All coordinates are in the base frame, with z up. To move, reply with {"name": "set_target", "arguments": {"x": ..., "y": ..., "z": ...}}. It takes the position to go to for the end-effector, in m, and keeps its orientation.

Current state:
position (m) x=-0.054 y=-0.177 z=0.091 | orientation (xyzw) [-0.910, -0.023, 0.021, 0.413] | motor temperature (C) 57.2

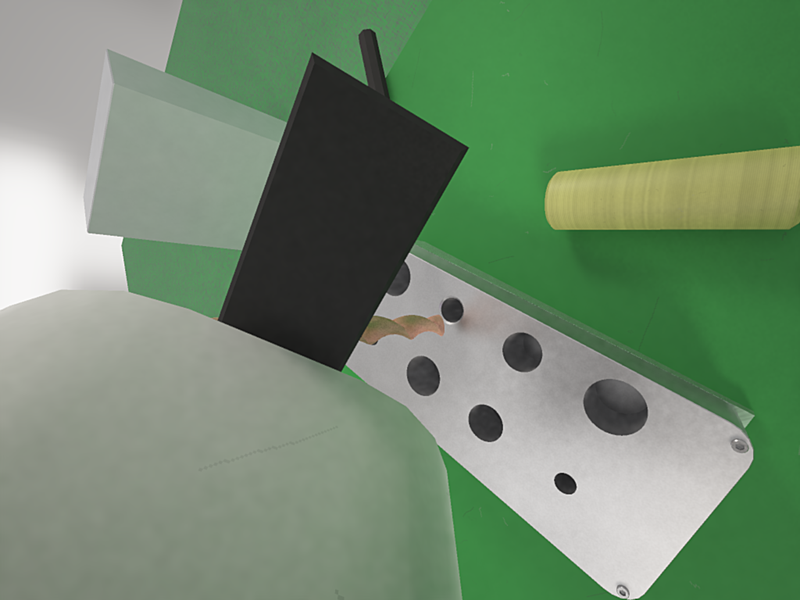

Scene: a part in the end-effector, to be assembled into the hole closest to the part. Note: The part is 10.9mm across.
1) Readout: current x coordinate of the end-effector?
-0.054
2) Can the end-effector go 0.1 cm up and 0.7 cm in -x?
{"name": "set_target", "arguments": {"x": -0.061, "y": -0.177, "z": 0.092}}
